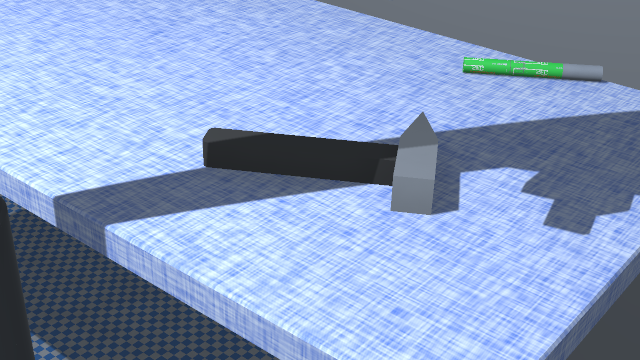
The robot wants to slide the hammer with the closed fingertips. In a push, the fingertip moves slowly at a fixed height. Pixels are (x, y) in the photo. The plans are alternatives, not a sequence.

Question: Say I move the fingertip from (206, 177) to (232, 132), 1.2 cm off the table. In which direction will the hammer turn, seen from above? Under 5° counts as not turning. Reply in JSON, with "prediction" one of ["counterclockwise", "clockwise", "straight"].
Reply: {"prediction": "clockwise"}

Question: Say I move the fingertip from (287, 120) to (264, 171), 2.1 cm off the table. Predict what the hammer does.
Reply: It slides, and turns counterclockwise by about 35° (seen from above).

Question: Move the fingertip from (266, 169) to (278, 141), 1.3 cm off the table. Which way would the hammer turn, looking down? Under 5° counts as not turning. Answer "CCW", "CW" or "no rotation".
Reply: CW

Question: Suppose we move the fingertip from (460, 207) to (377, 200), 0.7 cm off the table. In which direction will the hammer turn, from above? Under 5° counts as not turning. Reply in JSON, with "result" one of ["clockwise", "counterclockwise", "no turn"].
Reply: {"result": "clockwise"}
